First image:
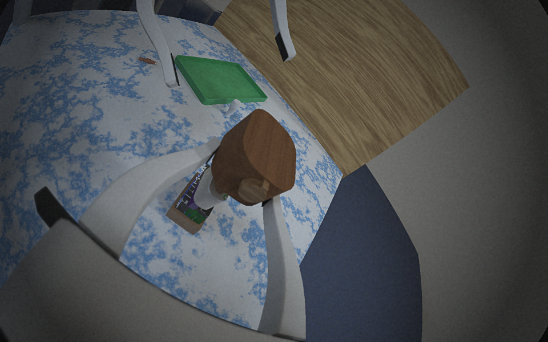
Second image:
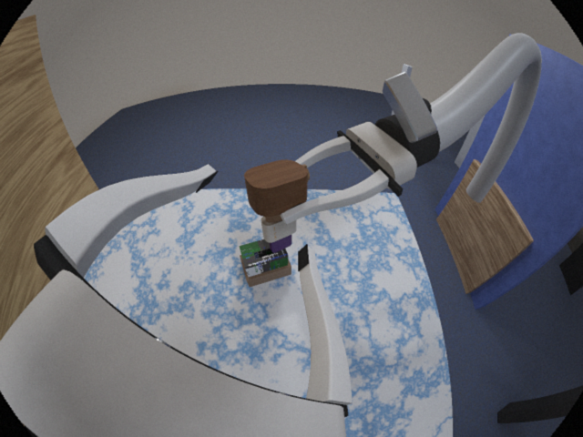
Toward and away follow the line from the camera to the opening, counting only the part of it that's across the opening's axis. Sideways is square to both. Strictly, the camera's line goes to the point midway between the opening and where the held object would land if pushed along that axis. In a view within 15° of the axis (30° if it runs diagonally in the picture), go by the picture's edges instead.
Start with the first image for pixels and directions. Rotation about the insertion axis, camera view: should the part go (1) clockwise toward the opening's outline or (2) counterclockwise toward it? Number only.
1

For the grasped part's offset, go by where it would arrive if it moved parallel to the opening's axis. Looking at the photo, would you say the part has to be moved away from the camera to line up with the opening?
Yes

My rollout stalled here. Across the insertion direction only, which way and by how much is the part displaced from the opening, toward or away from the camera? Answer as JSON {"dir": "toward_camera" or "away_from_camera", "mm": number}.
{"dir": "toward_camera", "mm": 19.9}

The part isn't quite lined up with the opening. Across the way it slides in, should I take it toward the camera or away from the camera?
away

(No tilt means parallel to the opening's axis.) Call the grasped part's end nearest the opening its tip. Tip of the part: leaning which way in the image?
Left

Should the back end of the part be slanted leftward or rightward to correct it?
It should be slanted leftward.

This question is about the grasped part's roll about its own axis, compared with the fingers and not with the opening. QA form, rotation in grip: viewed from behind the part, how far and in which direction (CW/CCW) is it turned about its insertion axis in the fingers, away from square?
10.0° CCW

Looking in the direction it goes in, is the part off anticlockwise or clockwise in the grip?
anticlockwise

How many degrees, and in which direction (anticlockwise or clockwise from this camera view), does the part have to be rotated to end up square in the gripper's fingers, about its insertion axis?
10.0°, clockwise
